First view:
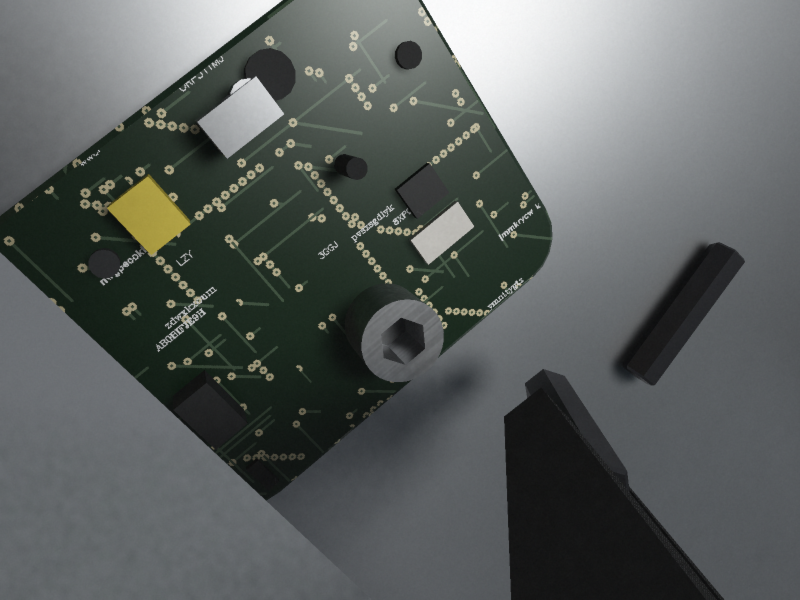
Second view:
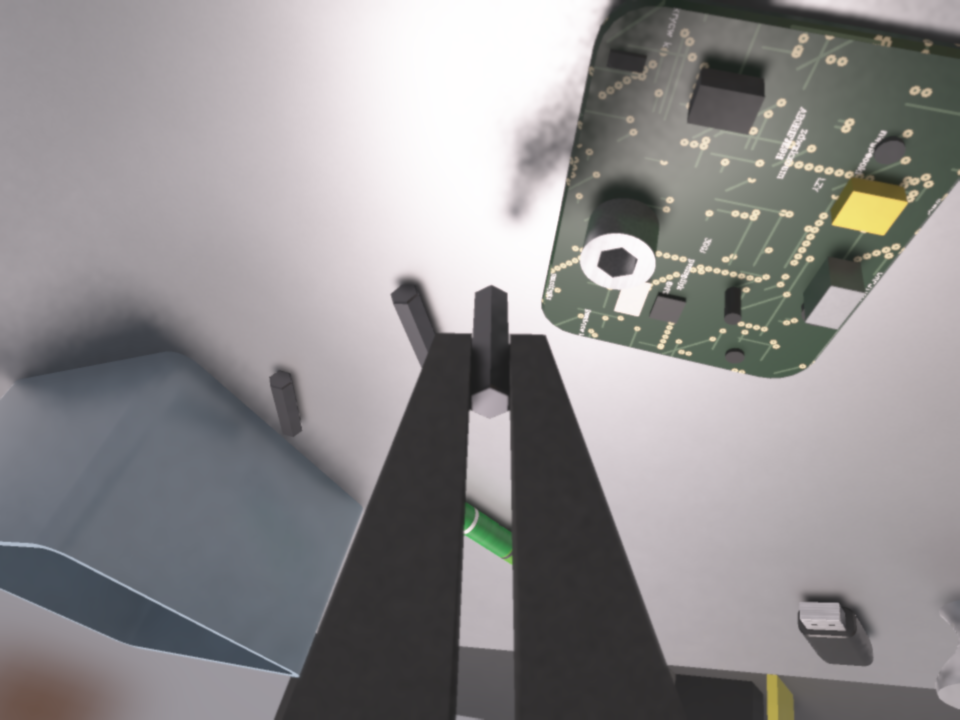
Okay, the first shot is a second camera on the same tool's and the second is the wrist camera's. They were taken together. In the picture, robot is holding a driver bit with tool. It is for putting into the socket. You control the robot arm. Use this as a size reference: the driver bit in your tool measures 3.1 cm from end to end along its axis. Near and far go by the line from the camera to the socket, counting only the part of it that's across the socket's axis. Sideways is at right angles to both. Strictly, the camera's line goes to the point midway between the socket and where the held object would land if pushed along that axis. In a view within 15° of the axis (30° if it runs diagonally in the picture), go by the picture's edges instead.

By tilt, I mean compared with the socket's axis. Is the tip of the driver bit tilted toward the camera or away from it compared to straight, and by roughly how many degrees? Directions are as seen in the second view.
Away from the camera, 15°
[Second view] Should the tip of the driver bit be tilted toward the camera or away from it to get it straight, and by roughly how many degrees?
Toward the camera, 15°
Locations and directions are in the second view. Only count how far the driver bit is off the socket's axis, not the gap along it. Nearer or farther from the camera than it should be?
farther
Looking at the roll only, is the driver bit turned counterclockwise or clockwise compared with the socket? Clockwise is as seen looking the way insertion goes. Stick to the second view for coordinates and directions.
Counterclockwise
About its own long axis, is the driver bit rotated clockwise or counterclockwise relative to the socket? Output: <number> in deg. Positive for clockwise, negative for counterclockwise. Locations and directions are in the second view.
-5
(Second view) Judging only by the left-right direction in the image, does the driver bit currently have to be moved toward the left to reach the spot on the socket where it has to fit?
No
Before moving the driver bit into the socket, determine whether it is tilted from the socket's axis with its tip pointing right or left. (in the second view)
Left
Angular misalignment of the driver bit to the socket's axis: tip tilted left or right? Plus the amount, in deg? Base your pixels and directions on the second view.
Left, 11 degrees
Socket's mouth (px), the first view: (403, 341)
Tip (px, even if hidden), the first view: (545, 389)
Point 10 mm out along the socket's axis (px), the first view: (426, 364)
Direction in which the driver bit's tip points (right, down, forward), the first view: [-0.01, -0.27, 0.96]
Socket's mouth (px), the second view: (617, 262)
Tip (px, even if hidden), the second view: (491, 299)
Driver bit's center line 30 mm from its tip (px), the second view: (489, 399)
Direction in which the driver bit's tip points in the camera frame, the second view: [0.02, -0.62, 0.78]
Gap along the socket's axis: 3.6 mm
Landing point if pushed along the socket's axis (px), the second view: (495, 286)
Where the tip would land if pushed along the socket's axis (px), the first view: (534, 380)
